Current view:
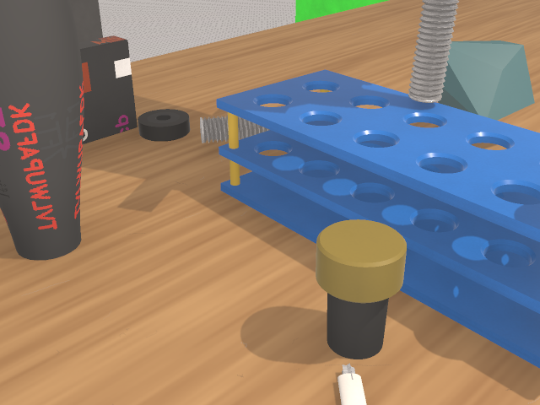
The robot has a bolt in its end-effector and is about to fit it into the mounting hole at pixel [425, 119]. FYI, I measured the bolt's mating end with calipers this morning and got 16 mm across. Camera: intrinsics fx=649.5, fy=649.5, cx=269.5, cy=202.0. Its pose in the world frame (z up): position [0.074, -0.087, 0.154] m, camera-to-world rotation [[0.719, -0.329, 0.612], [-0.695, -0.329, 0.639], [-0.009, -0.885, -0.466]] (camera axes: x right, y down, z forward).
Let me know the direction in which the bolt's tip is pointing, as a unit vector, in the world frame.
[-0.02, 0.05, -1.00]
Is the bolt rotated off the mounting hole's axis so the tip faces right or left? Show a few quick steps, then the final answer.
Tip at [424, 97]
30 mm back along its center line: [435, 33]
If it were straight, that would be at [431, 33]
The difference has a component of 3.9 px right
At about 2.29 px/mm, that's 3.9 / 2.29 = 1.7 mm
Its top leans asin(1.7 / 30) = 3° that way, so its tip points left
Answer: Left
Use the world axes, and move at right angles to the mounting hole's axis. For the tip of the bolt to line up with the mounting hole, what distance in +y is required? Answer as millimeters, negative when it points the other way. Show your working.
Move right ≈ 1.3 mm, along [0.53, -0.85, 0.00]
Move away from the camera ≈ -19.7 mm, along [0.85, 0.53, 0.00]
y: 1.3 × -0.85 + -19.7 × 0.53 = -11.5 mm
Answer: -11.5
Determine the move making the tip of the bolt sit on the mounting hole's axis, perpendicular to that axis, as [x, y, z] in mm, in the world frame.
[-16.0, -11.6, 0.0]
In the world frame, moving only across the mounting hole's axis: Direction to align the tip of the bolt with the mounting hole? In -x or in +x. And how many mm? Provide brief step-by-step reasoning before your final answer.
Move right ≈ 1.3 mm, along [0.53, -0.85, 0.00]
Move away from the camera ≈ -19.7 mm, along [0.85, 0.53, 0.00]
x: 1.3 × 0.53 + -19.7 × 0.85 = -16.1 mm
Answer: 16.1 mm -x
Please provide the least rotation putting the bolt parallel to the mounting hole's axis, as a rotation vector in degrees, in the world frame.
[-3, -1, 0]
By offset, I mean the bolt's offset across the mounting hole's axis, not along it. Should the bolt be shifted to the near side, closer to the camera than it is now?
Yes
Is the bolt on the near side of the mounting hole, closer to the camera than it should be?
No
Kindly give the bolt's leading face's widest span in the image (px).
31
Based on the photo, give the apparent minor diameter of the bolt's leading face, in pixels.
10
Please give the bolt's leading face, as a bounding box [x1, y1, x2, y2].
[409, 92, 440, 102]
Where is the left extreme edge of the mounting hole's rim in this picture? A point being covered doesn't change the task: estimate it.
[405, 118]
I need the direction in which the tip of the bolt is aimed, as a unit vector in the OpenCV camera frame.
[-0.04, 0.87, 0.48]
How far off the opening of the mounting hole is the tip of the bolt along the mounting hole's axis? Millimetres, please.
3.9 mm
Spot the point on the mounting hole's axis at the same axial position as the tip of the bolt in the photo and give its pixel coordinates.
[425, 111]
